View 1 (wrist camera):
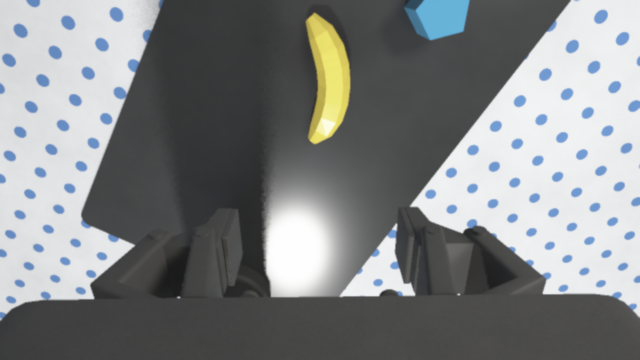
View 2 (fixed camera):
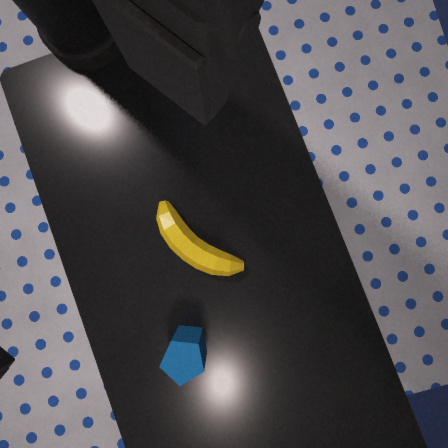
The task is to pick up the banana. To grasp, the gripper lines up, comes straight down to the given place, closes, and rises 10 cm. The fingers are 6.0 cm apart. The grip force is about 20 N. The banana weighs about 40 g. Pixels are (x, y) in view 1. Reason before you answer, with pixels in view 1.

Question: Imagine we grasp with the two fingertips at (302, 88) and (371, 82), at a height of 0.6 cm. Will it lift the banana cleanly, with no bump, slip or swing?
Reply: Way in: clear.
The fingers overlap it by 1.8 cm from their tips.
Width at the pads: 2.8 cm
Once gripped, the pads press on it head-on.
Weight: about 40 g
Center of mass: (328, 84), 0.4 cm horizontally from the middle of where it's gripped
The pads can hold that.
Answer: Yes
